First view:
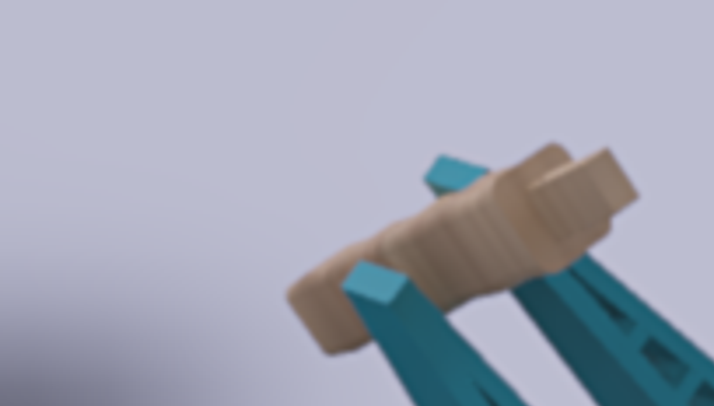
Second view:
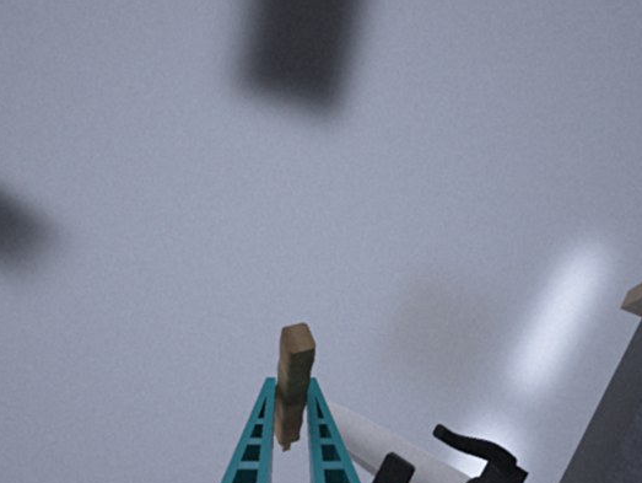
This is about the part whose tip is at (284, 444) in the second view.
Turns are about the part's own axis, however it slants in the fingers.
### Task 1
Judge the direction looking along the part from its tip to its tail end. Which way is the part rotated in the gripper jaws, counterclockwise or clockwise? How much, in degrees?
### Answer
18° clockwise
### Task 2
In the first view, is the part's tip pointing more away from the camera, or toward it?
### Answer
Toward
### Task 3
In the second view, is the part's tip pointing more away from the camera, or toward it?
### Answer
Away
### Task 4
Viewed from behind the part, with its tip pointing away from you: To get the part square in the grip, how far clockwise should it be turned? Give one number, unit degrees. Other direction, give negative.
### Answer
+18
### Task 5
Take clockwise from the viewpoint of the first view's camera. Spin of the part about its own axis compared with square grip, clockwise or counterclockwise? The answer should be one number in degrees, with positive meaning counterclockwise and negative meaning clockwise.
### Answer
-18
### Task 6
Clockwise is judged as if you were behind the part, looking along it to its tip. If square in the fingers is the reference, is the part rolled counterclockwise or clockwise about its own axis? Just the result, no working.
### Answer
Counterclockwise
